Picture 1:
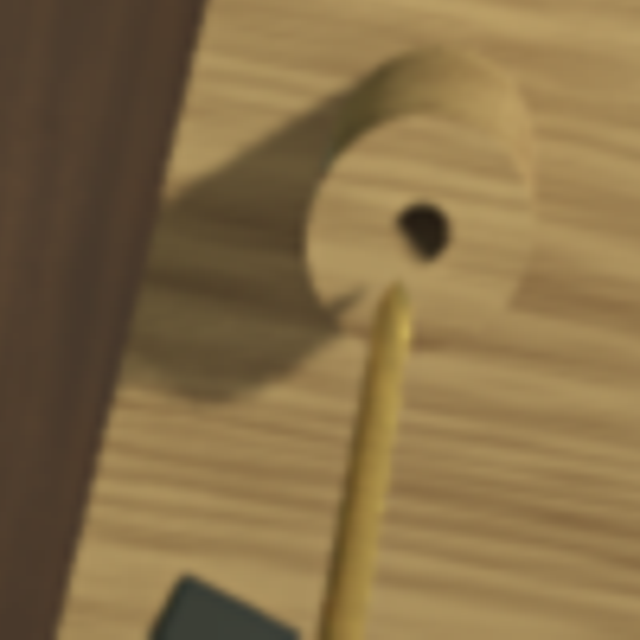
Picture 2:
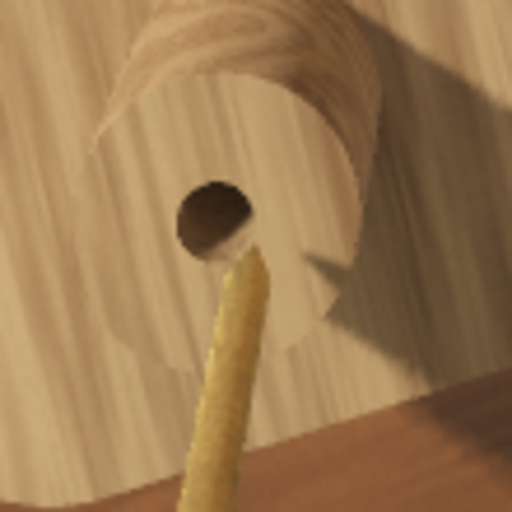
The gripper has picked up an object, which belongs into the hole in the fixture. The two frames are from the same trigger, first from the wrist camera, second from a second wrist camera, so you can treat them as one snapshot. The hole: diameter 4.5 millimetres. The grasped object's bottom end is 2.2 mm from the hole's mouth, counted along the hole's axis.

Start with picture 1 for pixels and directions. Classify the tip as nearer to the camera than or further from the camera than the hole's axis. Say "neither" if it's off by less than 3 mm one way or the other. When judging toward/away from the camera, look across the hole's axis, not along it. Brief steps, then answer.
Picture 1: tip at [398, 280], hole at [421, 233]
Picture 2: tip at [254, 246], hole at [215, 222]
Let g be the gap along the axis, d the offset away from picture 1's camera, and s the offset to the right in picture 1
s ≈ -1.1 mm
In picture 1 it looks 3.0 mm out along the axis: 0.41 g + 0.91 d + 0.01 s = 3.0
In picture 2 it looks 0.7 mm out along the axis: 0.48 g - 0.51 d - 0.72 s = 0.7
Solving: g = 2.2 mm, d = 2.3 mm
Answer: neither
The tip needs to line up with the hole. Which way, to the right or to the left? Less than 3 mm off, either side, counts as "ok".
ok
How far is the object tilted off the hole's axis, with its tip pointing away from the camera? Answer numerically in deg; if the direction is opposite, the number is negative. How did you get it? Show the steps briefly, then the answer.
If it were straight, the object would be seen about 25° from end-on
It's seen about 28° from end-on
Its rear end leans 28 - 25 = 3° further from the camera, so its tip points nearer to the camera
Answer: -3
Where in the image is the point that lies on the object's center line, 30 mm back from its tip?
[350, 569]
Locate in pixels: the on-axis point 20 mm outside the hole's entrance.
[399, 383]
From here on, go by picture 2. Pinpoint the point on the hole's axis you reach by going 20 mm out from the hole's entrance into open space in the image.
[149, 448]
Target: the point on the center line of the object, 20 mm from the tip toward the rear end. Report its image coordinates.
[212, 475]
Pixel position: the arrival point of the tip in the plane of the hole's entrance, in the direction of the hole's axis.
[260, 225]
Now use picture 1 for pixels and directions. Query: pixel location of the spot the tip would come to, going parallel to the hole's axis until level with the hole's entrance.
[401, 265]
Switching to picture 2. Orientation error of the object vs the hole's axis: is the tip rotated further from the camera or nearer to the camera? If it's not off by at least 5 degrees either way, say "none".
none
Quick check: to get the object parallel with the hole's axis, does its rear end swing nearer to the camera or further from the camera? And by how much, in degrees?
Further, 1 degree
